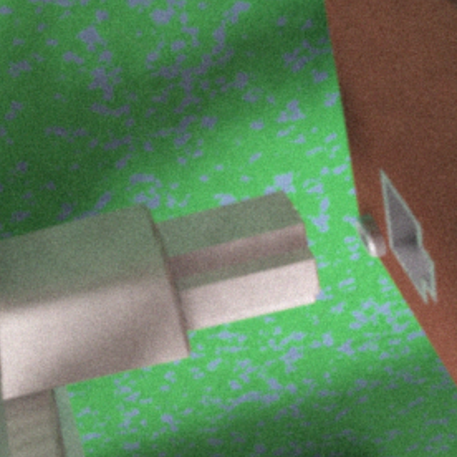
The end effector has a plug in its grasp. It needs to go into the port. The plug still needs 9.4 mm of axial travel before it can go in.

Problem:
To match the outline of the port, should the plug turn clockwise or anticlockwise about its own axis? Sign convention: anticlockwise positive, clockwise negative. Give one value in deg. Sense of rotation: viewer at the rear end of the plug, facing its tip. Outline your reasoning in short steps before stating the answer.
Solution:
Across its tip, its midline runs from (294, 205) to (306, 282)
Matched to the port, that would run from (298, 211) to (303, 276)
So it's rolled about 10° anticlockwise
Answer: -10
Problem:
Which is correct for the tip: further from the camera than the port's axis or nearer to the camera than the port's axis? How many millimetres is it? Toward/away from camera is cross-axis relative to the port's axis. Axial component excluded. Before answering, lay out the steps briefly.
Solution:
Tip at (300, 245), port at (404, 236)
Gap along the axis ≈ 9.4 mm
Pushed straight in, it lands at (386, 218)
Its miss has a component of 8.6 px further from the camera
Scale that way ≈ 2.17 px/mm
Offset = 8.6 / 2.17 = 4.0 mm
Answer: Further, 4.0 mm
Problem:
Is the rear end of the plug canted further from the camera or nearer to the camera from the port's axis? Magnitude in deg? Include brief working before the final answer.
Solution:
If it were straight, the plug would be seen about 83° from end-on
It's seen about 79° from end-on
Its rear end leans 83 - 79 = 4° nearer to the camera, so its tip points further from the camera
Answer: Nearer, 4°
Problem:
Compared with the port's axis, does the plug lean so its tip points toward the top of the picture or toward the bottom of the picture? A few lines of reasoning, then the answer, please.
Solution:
Tip at (300, 245)
30 mm back along its center line: (46, 308)
If it were straight, that would be at (53, 323)
The difference has a component of 15.8 px toward the top of the picture
At about 8.4 px/mm, that's 15.8 / 8.4 = 1.9 mm
Its rear end leans asin(1.9 / 30) = 4° that way, so its tip points toward the bottom of the picture
Answer: Down
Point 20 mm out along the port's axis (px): (217, 294)
